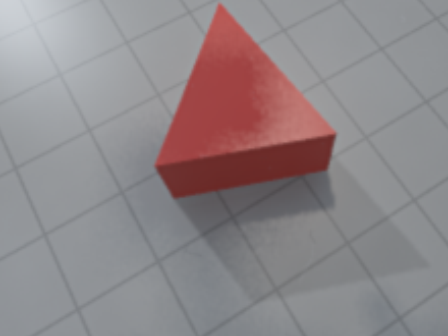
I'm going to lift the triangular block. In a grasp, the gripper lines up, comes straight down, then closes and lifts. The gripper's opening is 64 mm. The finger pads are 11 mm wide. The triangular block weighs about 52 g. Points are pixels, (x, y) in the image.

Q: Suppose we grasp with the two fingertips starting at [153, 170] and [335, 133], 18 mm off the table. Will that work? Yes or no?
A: Yes
